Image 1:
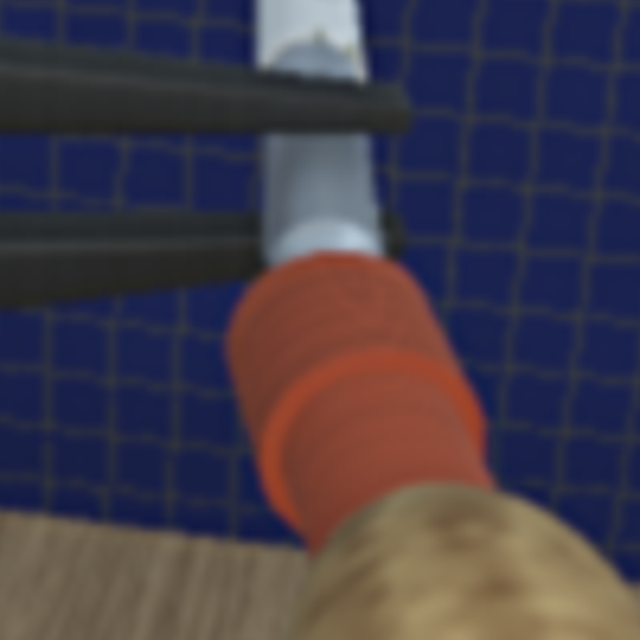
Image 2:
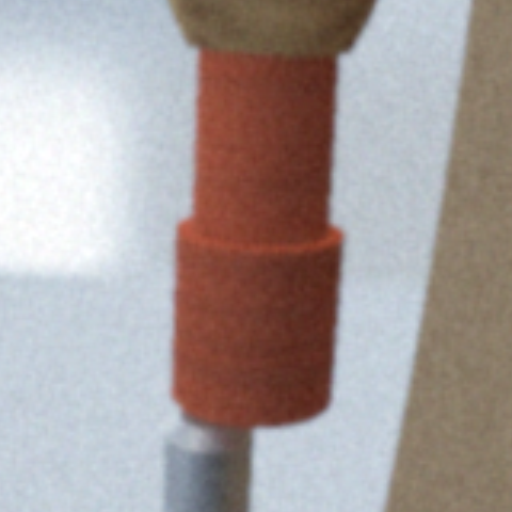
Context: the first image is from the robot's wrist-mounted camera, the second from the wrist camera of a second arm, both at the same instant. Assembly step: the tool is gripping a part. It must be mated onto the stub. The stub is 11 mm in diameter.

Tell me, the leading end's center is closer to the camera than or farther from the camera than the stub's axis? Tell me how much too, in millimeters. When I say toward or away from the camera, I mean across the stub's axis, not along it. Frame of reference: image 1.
5 mm farther
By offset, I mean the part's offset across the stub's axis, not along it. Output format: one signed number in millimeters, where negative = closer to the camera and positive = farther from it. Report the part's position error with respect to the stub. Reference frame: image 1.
5
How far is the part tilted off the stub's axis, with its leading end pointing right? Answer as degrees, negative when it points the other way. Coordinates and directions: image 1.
-8.2
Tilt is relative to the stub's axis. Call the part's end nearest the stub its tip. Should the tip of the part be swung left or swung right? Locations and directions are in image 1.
It should be swung right.
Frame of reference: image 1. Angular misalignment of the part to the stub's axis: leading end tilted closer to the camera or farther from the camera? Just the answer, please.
closer
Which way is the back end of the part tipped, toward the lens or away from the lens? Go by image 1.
Away from the lens
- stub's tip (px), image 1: (326, 283)
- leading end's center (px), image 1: (330, 341)
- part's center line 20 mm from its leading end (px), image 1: (372, 448)
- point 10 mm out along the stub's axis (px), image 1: (330, 329)
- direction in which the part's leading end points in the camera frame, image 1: [-0.23, -0.31, 0.92]
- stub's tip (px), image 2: (208, 413)
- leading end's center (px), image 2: (251, 397)
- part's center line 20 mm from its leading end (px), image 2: (260, 234)
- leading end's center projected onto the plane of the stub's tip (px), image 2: (250, 411)
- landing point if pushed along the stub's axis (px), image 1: (329, 331)
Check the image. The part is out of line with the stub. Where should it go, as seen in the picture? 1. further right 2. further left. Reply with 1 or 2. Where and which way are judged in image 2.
2
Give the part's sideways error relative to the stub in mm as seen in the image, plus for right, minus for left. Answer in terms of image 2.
+5 mm
